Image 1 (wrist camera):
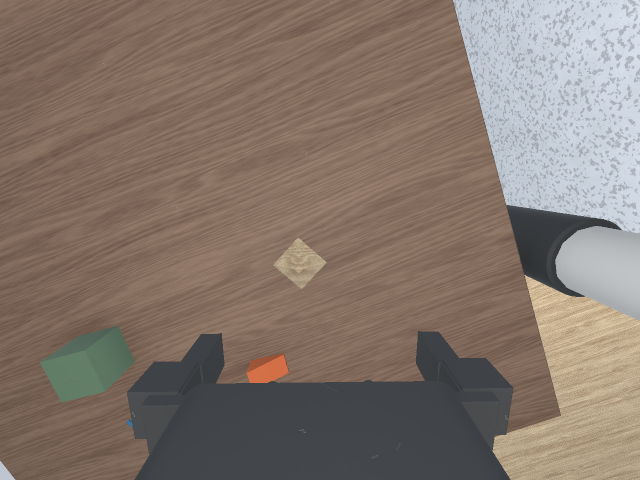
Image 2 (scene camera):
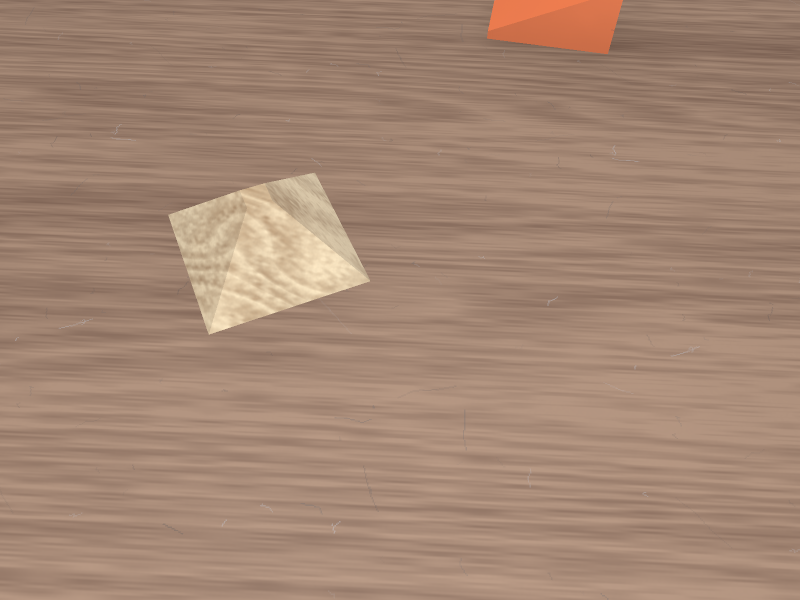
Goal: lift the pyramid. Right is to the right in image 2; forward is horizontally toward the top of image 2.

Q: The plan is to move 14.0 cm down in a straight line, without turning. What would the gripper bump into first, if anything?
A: Nothing
